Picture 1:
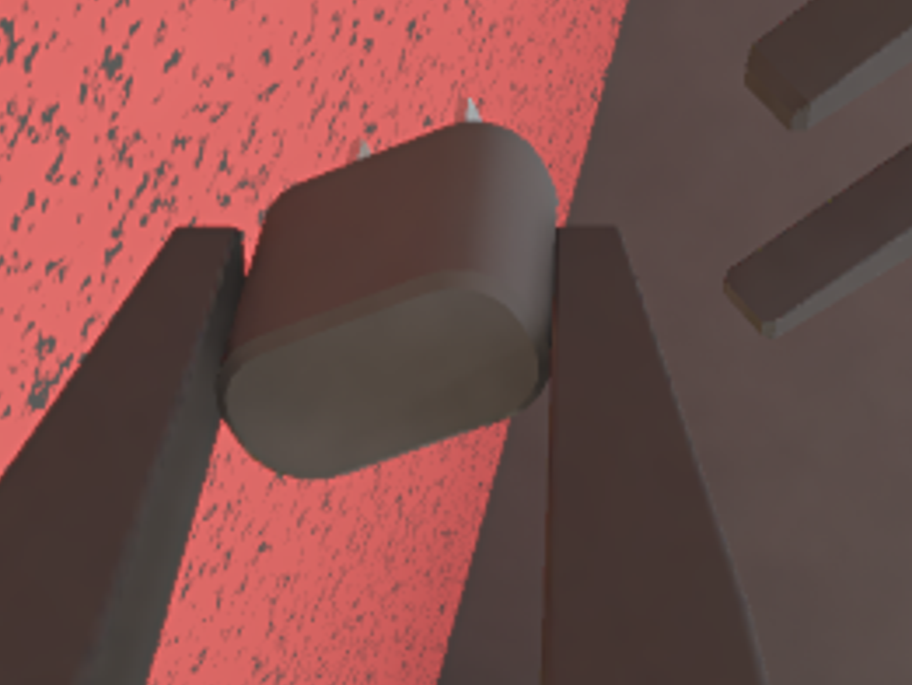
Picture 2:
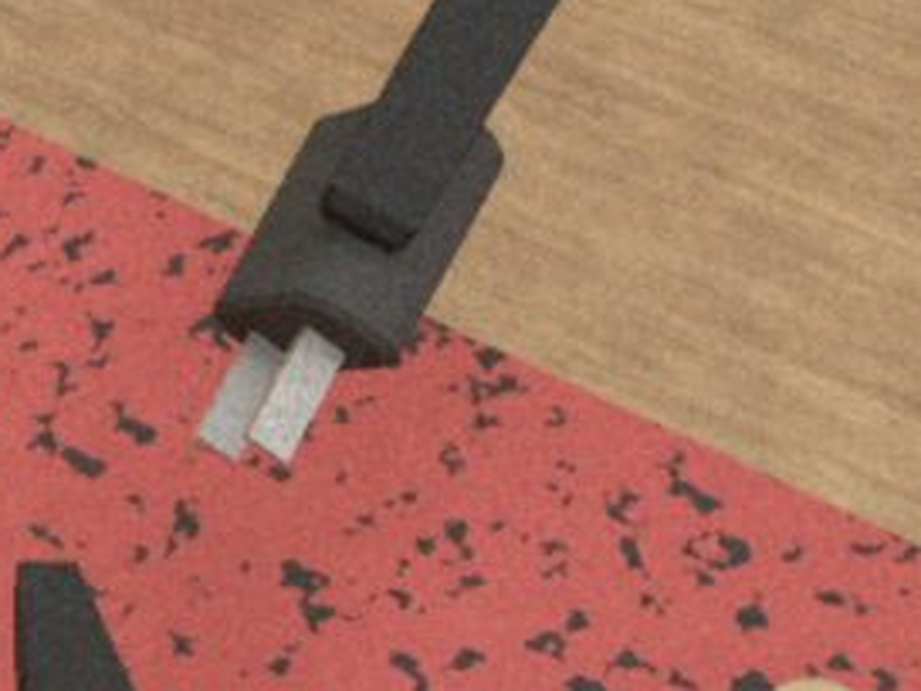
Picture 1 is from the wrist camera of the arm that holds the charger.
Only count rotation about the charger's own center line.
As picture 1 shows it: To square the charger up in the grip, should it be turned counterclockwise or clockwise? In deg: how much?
Clockwise, 23.3°
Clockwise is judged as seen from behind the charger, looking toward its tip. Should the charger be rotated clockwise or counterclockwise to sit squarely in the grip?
Clockwise
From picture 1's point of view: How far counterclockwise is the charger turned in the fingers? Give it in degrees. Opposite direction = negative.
23.3
